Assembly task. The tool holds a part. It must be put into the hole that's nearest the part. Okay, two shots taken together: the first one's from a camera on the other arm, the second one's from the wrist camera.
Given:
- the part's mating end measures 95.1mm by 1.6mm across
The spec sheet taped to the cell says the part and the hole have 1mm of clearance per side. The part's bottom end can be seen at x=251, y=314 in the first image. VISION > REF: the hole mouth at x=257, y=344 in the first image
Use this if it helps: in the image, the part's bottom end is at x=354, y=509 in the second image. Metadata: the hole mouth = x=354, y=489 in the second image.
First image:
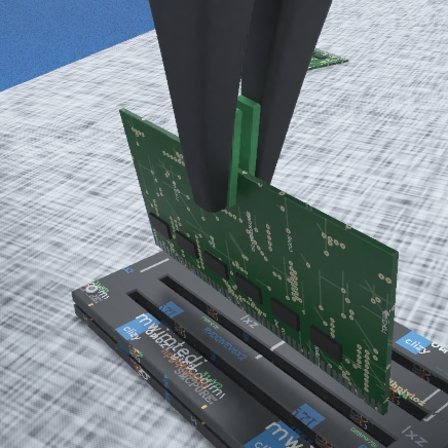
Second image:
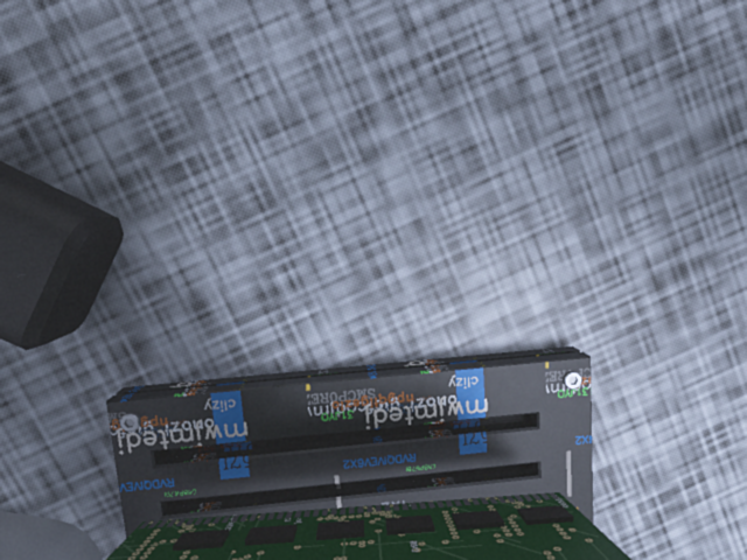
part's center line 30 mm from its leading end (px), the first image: x=238, y=233
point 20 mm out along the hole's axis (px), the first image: x=258, y=291
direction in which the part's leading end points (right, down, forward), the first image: [0.19, 0.72, 0.66]
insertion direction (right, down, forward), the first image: [0.06, 0.82, 0.57]
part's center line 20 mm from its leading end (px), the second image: x=352, y=552
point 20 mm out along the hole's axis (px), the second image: x=357, y=539
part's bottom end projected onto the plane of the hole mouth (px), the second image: x=352, y=479
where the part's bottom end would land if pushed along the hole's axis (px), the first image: x=250, y=349
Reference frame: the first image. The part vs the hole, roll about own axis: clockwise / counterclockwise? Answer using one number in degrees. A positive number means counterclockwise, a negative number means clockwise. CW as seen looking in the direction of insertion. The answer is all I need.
-1
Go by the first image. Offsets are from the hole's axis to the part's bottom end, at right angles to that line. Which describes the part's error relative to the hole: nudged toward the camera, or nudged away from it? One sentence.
It's nudged toward the camera.
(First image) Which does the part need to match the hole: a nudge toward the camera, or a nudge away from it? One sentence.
It needs a nudge away from the camera.
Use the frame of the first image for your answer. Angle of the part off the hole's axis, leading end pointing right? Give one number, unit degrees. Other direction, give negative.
6
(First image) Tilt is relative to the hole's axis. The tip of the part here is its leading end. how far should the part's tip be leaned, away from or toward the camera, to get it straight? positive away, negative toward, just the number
-8°
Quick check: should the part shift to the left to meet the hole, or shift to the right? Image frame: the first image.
It should shift to the right.
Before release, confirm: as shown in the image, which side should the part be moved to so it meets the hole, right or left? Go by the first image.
Right
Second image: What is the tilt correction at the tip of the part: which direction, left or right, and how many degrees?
Left, 2°
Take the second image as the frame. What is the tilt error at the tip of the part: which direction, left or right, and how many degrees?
Right, 2°
